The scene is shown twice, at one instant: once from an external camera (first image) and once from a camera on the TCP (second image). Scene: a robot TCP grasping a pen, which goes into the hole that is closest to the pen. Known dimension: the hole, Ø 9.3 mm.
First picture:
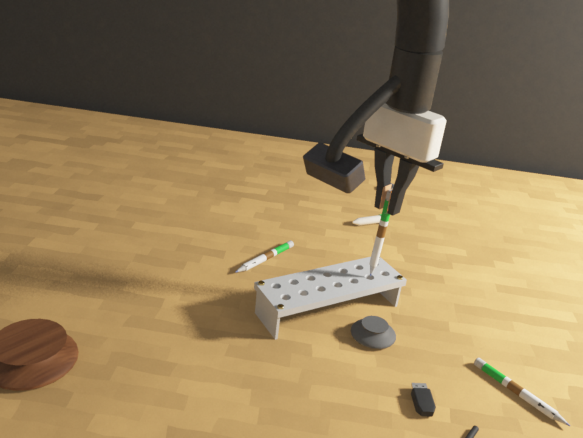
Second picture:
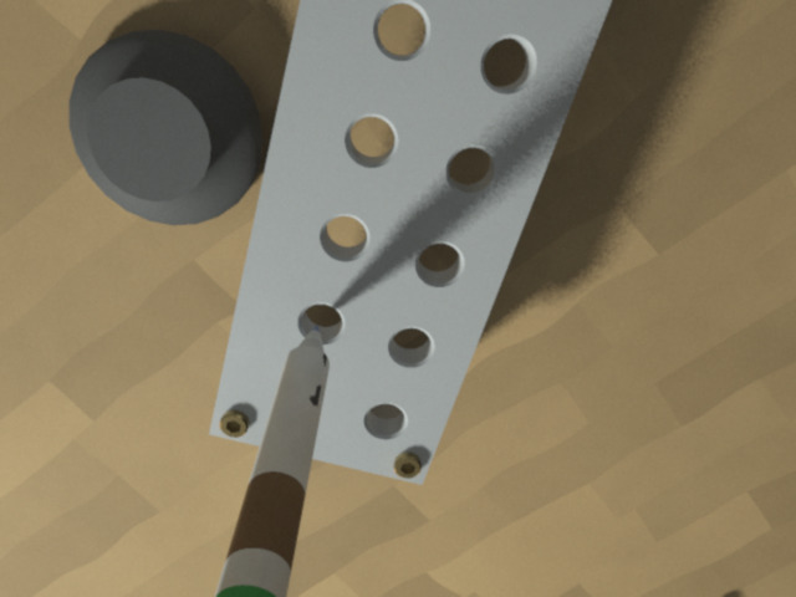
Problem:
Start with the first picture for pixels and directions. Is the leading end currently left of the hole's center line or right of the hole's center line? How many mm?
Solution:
Right, 0.6 mm
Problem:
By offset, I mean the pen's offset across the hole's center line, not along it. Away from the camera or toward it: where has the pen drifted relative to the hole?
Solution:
Toward it
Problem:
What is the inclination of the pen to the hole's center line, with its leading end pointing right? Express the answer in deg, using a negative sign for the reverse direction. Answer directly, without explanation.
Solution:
-3
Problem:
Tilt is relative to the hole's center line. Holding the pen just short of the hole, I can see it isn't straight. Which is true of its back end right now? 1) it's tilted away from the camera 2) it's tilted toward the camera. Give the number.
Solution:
1
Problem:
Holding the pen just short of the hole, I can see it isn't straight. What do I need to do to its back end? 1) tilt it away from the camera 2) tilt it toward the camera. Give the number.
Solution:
2
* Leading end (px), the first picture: [370, 275]
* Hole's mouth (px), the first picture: [369, 277]
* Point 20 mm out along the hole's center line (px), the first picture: [372, 261]
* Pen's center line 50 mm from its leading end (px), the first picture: [380, 235]
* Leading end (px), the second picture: [316, 327]
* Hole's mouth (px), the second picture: [321, 323]
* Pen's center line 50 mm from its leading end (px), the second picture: [275, 497]
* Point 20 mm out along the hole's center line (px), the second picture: [309, 369]
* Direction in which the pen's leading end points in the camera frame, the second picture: [0.01, -0.47, 0.88]
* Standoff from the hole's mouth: 2.1 mm
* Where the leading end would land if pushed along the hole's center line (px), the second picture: [317, 323]
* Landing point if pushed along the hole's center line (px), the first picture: [370, 277]
